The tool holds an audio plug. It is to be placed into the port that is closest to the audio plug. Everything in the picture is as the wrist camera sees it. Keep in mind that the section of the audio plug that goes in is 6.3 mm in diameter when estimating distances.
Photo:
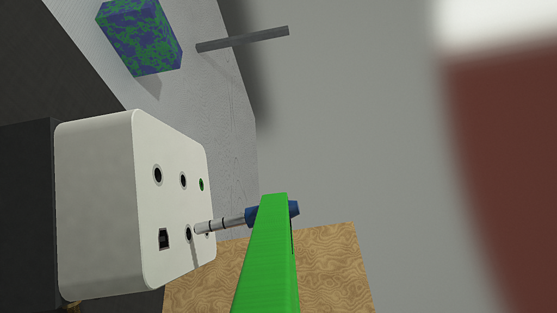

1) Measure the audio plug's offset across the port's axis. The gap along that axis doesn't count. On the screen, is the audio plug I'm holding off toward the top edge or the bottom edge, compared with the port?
top
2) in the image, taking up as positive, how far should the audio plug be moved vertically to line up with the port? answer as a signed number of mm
-2 mm
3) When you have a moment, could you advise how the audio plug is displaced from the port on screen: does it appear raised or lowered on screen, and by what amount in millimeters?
Raised, 2 mm
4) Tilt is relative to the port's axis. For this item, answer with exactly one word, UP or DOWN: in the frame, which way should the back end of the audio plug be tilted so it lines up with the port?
DOWN
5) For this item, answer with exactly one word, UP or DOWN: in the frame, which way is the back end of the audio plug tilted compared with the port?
UP
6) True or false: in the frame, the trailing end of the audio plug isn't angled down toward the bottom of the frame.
True
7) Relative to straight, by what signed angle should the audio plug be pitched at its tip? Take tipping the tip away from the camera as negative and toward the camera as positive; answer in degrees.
+2.3°
